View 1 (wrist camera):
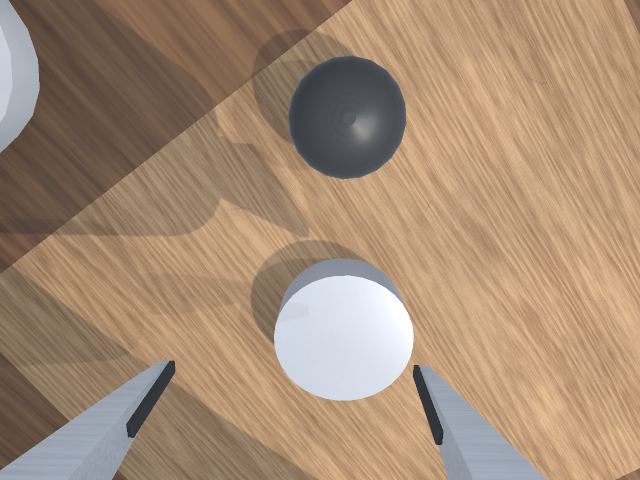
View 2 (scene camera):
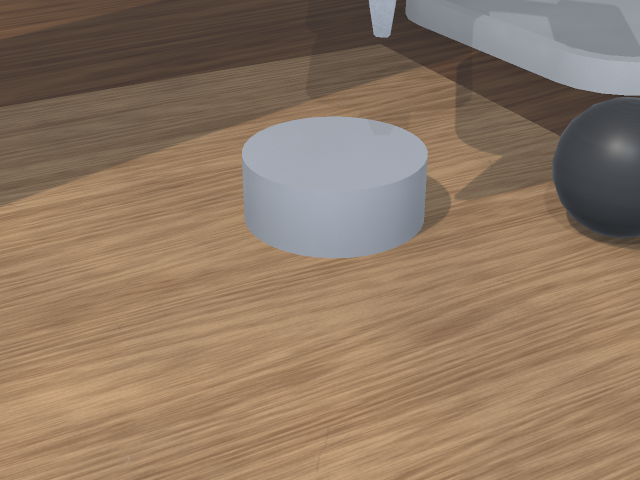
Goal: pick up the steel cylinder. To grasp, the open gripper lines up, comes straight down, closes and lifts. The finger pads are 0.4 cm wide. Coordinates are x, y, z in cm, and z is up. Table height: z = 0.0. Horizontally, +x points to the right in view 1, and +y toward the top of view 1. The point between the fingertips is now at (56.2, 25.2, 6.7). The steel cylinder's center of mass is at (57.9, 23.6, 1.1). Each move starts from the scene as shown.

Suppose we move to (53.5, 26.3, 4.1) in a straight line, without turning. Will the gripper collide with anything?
No.

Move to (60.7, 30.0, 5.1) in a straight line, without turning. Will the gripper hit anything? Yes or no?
No

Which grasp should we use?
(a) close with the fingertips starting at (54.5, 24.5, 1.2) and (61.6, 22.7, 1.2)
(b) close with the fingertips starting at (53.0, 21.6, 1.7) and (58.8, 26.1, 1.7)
(a)

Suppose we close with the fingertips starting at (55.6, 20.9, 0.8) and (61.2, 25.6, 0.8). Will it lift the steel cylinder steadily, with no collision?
Yes.

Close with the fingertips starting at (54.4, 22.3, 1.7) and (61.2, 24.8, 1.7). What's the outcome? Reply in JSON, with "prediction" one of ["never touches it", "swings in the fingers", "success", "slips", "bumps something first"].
{"prediction": "success"}

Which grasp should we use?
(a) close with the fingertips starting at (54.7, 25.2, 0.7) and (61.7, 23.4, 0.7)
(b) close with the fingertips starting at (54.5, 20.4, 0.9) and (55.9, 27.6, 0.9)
(a)
